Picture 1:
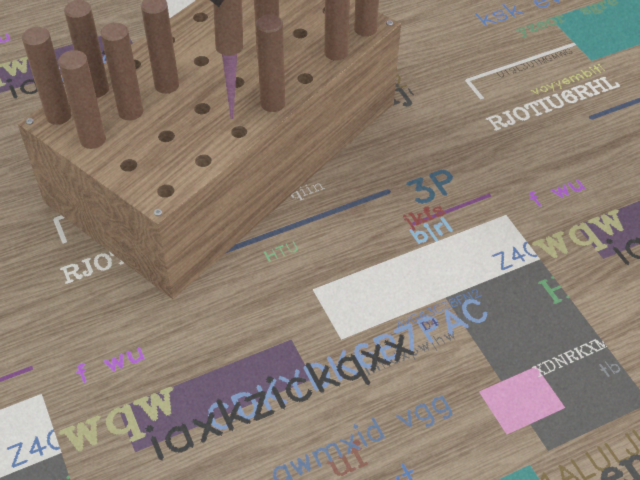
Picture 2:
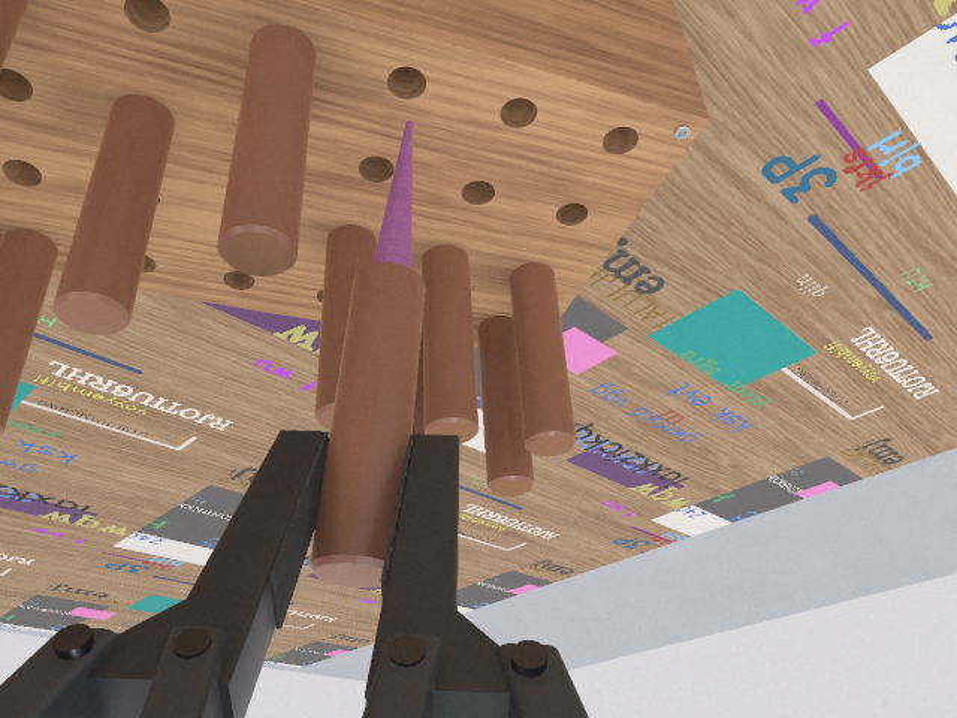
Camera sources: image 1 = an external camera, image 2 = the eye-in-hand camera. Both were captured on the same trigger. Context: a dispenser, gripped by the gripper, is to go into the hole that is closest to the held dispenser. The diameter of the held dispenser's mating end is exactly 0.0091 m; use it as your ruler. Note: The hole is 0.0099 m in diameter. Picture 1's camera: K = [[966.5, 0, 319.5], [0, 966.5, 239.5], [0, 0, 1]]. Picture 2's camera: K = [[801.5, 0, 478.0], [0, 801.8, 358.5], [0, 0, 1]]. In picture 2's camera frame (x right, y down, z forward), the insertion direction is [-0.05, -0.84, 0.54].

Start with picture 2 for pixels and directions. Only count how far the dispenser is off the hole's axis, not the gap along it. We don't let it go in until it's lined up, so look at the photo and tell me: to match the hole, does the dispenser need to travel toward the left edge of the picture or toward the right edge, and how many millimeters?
Toward the left edge, 1 mm
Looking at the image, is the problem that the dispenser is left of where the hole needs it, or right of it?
It's right of it.
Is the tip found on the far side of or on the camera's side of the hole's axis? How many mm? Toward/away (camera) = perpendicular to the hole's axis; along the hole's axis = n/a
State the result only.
4 mm to the far side
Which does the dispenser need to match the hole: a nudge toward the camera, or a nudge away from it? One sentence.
It needs a nudge toward the camera.
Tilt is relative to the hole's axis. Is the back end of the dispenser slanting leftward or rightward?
It slants leftward.
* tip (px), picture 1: [231, 118]
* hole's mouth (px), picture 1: [239, 131]
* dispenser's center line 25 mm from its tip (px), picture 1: [230, 84]
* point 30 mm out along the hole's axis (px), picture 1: [235, 95]
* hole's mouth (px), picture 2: [406, 83]
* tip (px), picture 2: [409, 123]
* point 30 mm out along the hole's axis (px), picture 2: [407, 167]
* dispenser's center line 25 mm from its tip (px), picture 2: [400, 196]
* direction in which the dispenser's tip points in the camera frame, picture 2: [0.04, -0.84, 0.55]
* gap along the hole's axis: 11 mm
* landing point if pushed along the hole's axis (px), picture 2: [409, 95]
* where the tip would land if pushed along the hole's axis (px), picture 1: [233, 130]
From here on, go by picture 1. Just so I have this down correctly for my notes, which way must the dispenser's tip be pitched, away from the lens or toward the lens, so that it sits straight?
Away
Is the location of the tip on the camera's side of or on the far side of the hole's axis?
far side
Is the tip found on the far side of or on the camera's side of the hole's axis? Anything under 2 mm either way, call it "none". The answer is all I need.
none
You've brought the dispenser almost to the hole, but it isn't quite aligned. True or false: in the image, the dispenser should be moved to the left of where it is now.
False
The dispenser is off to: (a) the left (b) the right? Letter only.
a
